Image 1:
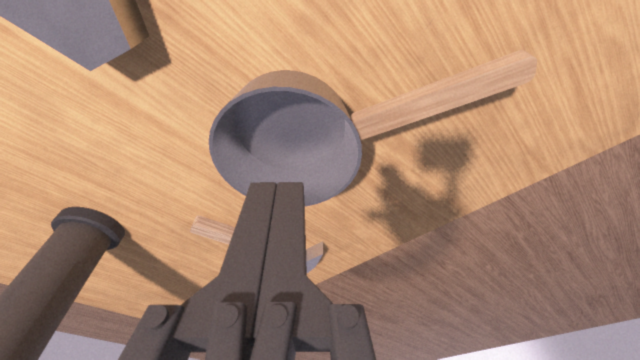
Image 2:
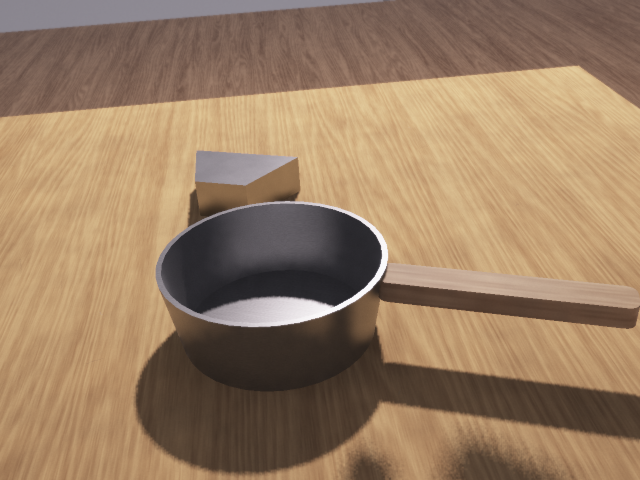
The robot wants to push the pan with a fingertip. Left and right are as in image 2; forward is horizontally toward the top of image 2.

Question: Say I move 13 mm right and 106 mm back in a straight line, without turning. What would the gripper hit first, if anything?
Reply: Nothing
